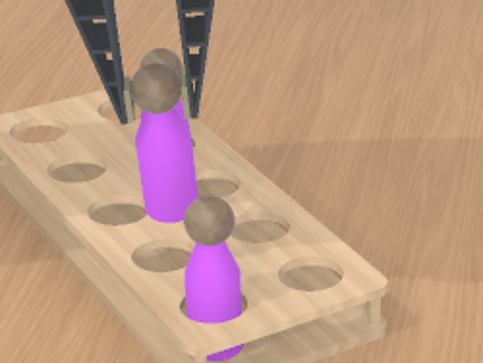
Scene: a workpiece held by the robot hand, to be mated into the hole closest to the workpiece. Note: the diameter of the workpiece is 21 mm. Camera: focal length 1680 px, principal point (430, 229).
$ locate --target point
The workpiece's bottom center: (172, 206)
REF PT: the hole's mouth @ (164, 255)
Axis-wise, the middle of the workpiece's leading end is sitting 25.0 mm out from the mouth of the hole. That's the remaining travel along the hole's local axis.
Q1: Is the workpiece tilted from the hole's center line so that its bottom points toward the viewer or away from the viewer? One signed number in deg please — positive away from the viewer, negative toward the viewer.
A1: 10
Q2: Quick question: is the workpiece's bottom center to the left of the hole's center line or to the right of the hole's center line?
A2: right
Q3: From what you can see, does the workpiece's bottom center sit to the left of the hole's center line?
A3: no
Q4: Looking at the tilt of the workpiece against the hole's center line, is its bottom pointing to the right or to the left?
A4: right
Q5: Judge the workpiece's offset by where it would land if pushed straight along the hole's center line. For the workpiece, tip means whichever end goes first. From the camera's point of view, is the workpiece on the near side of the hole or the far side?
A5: The near side.
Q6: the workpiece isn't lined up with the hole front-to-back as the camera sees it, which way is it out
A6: forward, toward the camera
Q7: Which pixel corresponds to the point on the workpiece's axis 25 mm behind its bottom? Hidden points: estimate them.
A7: (165, 155)
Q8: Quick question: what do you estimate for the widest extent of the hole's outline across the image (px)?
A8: 65 px
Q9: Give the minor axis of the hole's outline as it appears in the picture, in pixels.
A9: 33 px
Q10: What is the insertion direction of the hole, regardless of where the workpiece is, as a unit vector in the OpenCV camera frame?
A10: [-0.02, 0.86, 0.51]
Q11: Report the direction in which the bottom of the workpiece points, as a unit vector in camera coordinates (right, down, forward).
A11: [0.00, 0.76, 0.65]
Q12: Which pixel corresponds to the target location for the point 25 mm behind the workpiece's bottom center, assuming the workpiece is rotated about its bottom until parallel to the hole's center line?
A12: (168, 149)
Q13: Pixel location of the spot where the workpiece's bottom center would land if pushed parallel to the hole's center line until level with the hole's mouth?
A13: (175, 261)
